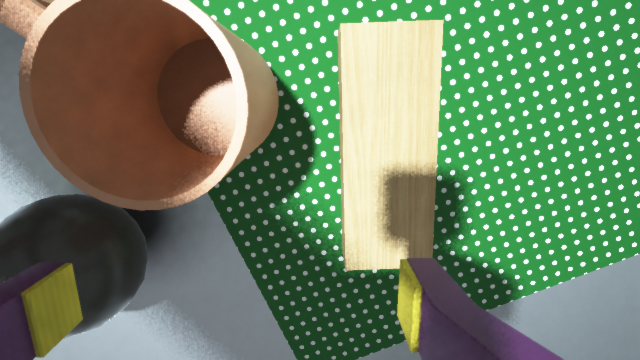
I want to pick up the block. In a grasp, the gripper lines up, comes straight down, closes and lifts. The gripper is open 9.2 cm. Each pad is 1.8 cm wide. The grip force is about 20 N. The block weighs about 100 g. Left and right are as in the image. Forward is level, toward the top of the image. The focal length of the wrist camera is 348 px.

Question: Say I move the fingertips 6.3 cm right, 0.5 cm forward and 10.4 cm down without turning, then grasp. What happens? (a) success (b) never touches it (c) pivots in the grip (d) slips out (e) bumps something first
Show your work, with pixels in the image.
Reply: Open fingertips: (307, 183) and (466, 181)
Their height above the table: 1.6 cm
Way in: clear.
The fingers overlap it by 1.0 cm from their tips.
Width at the pads: 5.0 cm
Once gripped, the pads press on it head-on.
Weight: about 100 g
Center of mass: (385, 151), 1.7 cm horizontally from the middle of where it's gripped
The pads can hold that.
Answer: a
